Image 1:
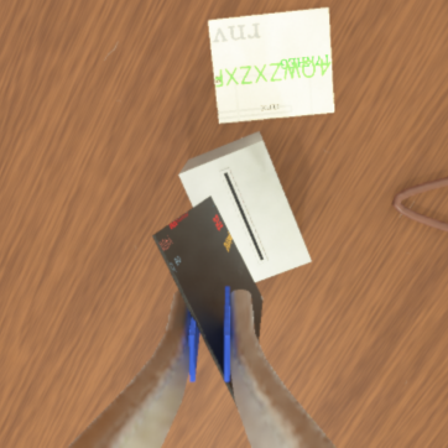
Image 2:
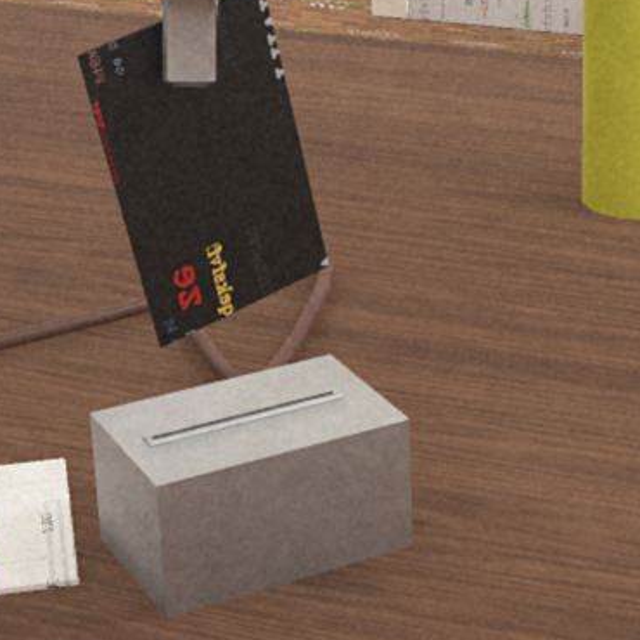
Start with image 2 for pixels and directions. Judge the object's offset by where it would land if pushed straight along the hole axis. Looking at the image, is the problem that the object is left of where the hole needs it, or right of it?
It's right of it.
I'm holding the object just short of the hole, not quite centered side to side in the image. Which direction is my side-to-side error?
Rightward.
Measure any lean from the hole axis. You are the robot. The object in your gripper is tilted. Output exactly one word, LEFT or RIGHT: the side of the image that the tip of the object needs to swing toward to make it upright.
LEFT
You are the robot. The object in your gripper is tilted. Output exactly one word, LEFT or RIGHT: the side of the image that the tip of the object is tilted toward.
RIGHT
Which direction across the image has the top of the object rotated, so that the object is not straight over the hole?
Left
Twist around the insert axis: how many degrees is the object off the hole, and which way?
6°, counterclockwise
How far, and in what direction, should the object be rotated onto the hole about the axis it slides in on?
6 degrees clockwise
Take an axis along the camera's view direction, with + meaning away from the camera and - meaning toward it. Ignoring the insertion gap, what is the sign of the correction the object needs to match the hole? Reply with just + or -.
+
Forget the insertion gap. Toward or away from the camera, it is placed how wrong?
Too much toward the camera
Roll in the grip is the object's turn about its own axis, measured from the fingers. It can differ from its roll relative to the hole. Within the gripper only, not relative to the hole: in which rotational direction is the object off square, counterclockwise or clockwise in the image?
Counterclockwise
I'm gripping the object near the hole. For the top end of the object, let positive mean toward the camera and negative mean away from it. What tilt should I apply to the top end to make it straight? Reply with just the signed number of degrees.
-6
